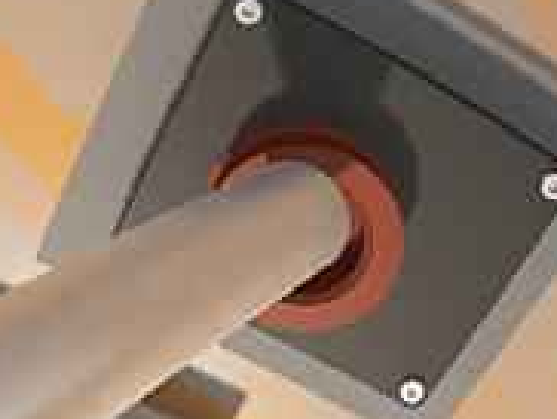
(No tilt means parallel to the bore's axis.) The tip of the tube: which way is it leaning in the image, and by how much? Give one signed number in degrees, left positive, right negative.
-28°
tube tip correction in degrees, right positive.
-28
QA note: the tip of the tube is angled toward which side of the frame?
Right
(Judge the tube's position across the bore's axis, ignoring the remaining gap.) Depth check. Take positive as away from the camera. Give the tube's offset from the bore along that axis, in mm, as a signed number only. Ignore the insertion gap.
-12
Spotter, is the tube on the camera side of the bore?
Yes
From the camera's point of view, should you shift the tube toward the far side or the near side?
The far side
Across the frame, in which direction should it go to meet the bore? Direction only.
right
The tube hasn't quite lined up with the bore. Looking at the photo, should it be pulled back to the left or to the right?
It should be pulled back to the right.
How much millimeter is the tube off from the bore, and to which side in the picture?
1 mm to the left
